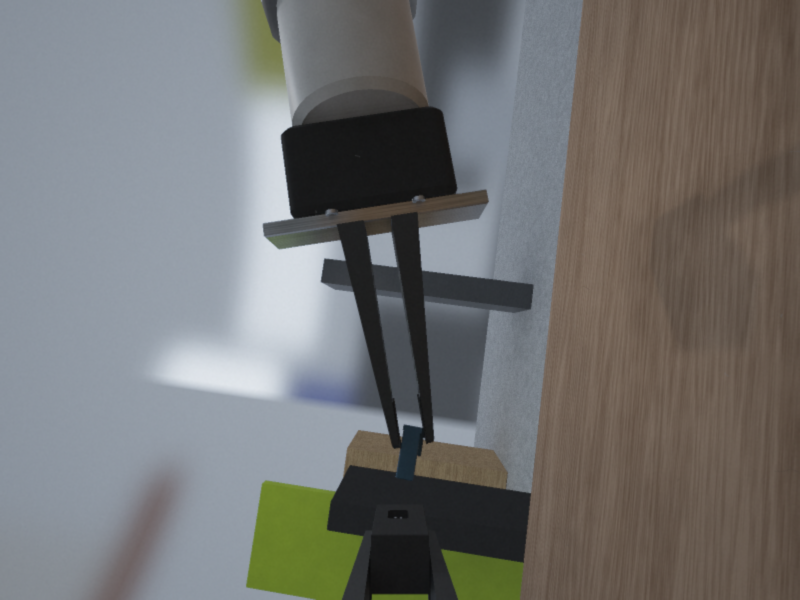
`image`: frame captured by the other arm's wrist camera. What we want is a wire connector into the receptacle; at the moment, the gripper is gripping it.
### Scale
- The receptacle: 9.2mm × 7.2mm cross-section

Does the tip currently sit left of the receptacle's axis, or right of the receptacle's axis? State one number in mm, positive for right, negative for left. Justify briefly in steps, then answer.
Tip at (404, 478), receptacle at (398, 514)
Gap along the axis ≈ 11.2 mm
Pushed straight in, it lands at (404, 511)
Its miss has a component of 6.5 px right
Scale that way ≈ 2.8 px/mm
Offset = 6.5 / 2.8 = 2.3 mm
Answer: +2.3
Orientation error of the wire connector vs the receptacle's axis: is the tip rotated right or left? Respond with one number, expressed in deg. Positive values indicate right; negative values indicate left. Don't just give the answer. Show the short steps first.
Tip at (404, 478)
10 mm back along its center line: (409, 449)
If it were straight, that would be at (404, 449)
The difference has a component of 4.7 px right
At about 2.68 px/mm, that's 4.7 / 2.68 = 1.8 mm
Its tail end leans asin(1.8 / 10) = 10° that way, so its tip points left
Answer: -10
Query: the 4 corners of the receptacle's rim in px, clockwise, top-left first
(388, 510), (408, 510), (408, 518), (387, 518)
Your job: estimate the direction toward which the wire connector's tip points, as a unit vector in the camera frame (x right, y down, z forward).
[-0.17, 0.94, -0.28]
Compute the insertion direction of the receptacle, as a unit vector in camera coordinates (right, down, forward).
[0.00, 0.98, -0.21]
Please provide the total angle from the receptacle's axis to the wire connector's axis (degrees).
11°
